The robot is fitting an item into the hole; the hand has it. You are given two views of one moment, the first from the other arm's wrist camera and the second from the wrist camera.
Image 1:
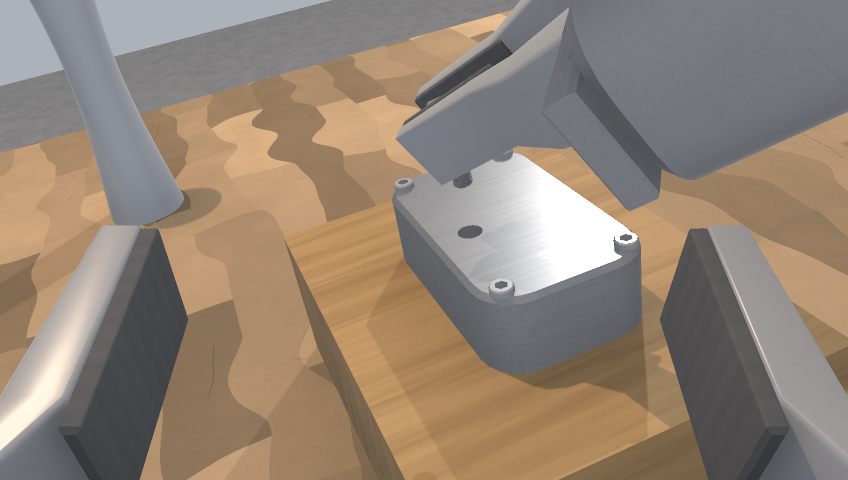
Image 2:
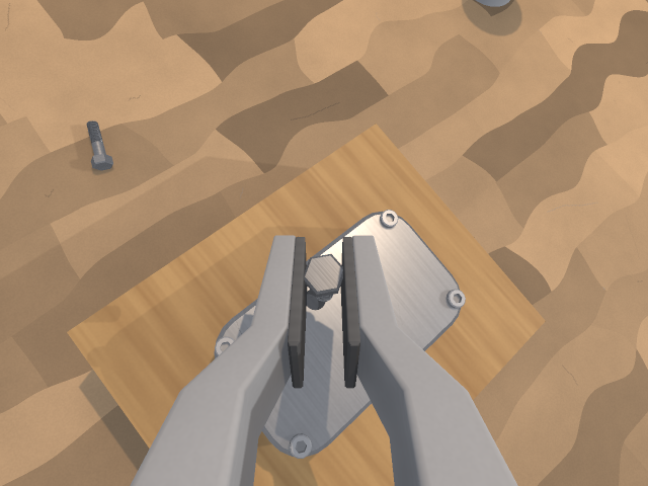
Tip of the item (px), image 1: [463, 182]
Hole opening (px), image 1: [470, 231]
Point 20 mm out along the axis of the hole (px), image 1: [459, 160]
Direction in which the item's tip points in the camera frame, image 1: [0.24, 0.73, 0.64]
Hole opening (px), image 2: [315, 299]
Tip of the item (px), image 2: [324, 292]
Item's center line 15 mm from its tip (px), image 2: [324, 280]
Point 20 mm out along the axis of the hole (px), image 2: [328, 288]
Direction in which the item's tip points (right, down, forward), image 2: [0.00, 0.30, 0.95]
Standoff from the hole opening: 14.1 mm
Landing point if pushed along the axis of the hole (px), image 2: [315, 299]
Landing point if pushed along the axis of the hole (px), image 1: [470, 231]

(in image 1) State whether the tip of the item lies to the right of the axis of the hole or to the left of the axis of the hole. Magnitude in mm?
0.2 mm right

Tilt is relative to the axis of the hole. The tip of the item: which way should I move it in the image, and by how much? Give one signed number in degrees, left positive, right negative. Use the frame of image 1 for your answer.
5°

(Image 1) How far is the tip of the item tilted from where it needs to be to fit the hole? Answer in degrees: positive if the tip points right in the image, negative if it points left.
+5°

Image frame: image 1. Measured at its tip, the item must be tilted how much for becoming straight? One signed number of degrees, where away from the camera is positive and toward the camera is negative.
-9°

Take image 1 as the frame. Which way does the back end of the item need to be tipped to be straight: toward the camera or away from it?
The back end needs to be tipped away from the camera.

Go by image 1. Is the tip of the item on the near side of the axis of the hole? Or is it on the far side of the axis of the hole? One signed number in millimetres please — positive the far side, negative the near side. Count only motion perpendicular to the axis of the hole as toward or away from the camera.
0.0

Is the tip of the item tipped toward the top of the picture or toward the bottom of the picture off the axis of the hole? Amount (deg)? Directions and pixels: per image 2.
2° down
